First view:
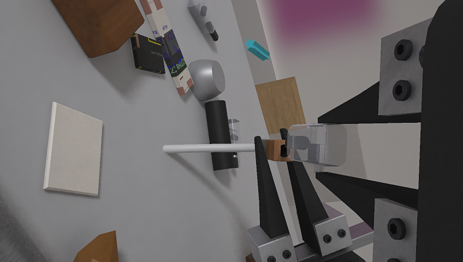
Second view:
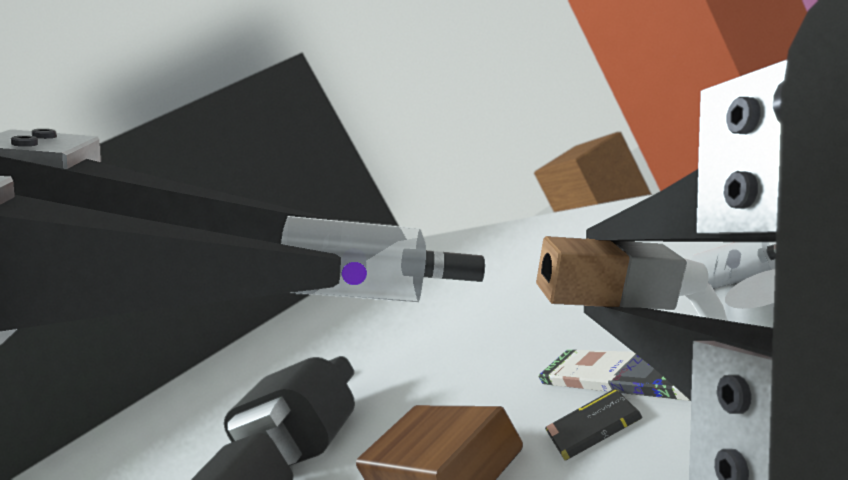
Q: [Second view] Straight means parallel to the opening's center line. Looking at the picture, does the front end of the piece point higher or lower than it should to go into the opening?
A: lower
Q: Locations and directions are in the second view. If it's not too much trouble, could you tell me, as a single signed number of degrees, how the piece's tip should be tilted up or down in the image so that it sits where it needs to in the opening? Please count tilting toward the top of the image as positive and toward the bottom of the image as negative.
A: +2°
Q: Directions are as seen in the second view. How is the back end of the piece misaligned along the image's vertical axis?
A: Tilted up
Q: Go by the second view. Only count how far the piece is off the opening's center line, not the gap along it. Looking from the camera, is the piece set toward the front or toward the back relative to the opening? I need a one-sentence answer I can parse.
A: It is set toward the back.
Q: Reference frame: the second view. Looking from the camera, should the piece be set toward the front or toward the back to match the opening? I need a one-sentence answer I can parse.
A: It should be set toward the front.
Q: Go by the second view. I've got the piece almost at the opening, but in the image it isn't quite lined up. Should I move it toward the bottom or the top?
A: top
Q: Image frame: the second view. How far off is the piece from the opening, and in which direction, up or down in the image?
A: 0.8 mm down
